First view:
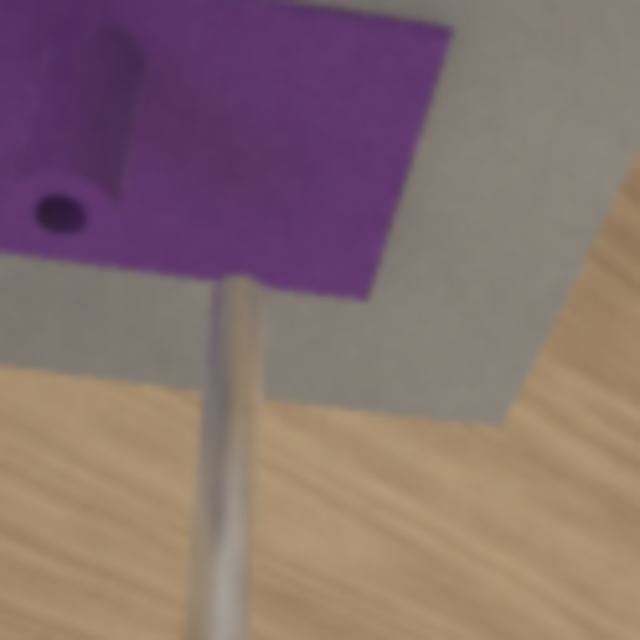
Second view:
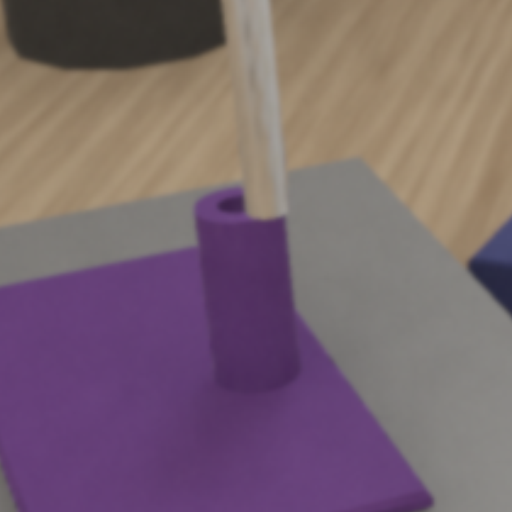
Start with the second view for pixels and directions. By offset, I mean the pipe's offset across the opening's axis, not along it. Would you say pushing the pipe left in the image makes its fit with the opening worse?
No
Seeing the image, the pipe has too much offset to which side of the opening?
The right
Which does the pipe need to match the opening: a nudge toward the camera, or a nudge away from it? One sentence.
It needs a nudge away from the camera.
